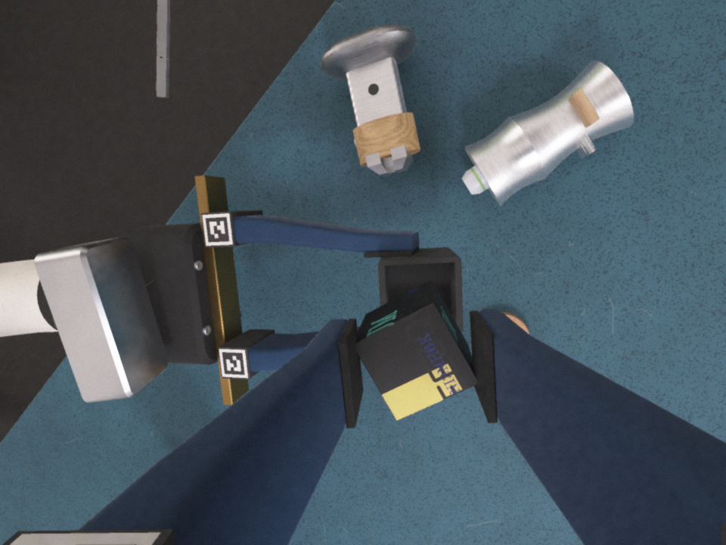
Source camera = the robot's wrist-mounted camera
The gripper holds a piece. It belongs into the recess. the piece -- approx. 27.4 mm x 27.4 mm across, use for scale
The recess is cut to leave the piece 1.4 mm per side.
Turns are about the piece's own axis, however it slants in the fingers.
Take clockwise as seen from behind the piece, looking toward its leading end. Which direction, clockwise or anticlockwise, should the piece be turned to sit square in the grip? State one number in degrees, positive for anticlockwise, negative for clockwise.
-25
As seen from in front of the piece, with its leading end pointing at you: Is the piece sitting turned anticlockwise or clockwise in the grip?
clockwise
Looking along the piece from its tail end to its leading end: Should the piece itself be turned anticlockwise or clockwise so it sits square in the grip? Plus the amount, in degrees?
25° clockwise
